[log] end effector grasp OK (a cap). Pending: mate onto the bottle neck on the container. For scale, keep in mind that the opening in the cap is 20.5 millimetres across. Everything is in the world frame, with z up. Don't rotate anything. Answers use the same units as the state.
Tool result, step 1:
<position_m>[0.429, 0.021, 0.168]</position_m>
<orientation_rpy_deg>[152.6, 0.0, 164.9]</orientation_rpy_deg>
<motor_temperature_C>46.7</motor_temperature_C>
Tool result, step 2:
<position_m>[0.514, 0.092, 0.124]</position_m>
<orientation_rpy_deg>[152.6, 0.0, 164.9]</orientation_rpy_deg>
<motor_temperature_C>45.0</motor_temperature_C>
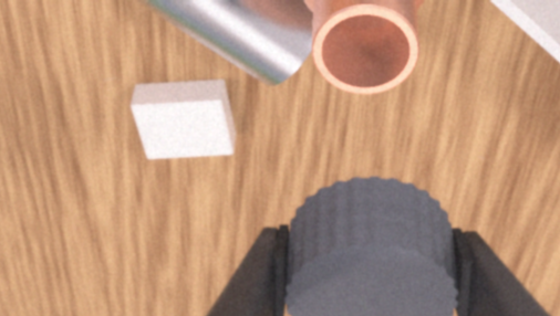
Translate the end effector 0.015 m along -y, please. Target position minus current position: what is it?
[0.000, -0.015, 0.000]

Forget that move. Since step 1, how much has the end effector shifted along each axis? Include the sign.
[0.085, 0.071, -0.044]
